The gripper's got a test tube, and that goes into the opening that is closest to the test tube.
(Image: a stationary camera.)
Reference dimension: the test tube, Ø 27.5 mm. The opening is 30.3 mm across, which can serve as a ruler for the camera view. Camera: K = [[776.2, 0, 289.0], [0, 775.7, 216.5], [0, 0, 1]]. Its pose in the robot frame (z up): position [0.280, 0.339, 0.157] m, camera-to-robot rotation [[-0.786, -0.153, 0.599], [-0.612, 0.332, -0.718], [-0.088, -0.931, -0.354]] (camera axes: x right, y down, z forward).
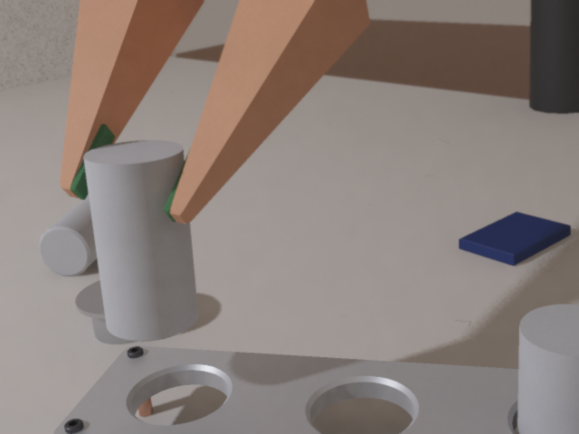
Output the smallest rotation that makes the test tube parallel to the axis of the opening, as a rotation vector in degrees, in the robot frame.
[-3, 1, 0]
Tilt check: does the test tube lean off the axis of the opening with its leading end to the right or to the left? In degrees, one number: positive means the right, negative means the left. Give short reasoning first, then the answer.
Leading end at x=153, y=322
50 mm back along its center line: x=135, y=161
If it were straight, that would be at x=126, y=163
The difference has a component of 9.2 px to the right
At about 3.64 px/mm, that's 9.2 / 3.64 = 2.5 mm
Its tail end leans asin(2.5 / 50) = 3° that way, so its leading end points to the left
Final answer: -3
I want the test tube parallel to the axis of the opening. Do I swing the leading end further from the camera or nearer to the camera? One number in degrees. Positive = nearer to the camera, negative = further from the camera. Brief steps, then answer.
If it were straight, the test tube would be seen about 63° from end-on
It's seen about 64° from end-on
Its tail end leans 64 - 63 = 1° further from the camera, so its leading end points nearer to the camera
Final answer: -1
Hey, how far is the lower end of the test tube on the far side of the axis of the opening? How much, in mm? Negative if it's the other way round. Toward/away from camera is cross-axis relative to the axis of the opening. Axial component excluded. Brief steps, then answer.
Leading end at x=153, y=322, opening at x=179, y=392
Gap along the axis ≈ 24.4 mm
Pushed straight in, it lands at x=164, y=390
Its miss has a component of 5.1 px further from the camera
Scale that way ≈ 1.74 px/mm
Offset = 5.1 / 1.74 = 2.9 mm
Final answer: 2.9
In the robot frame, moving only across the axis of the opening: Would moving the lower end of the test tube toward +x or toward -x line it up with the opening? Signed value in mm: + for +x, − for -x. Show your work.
Move to the right ≈ 4.3 mm, along [-0.63, -0.78, 0.00]
Move further from the camera ≈ -2.9 mm, along [0.78, -0.63, 0.00]
x: 4.3 × -0.63 + -2.9 × 0.78 = -5.0 mm
Final answer: -5.0
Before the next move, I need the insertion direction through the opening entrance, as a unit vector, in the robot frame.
[0.00, 0.00, -1.00]
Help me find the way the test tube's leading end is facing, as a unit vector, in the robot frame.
[0.01, 0.05, -1.00]
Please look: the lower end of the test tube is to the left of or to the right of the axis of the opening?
left
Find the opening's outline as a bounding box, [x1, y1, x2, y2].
[130, 366, 228, 422]
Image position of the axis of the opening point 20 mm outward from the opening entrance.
x=170, y=336
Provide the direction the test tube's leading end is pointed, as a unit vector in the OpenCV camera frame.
[0.04, 0.95, 0.32]
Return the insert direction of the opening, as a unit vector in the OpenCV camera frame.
[0.09, 0.93, 0.35]
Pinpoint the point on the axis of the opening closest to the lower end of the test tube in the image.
x=168, y=323
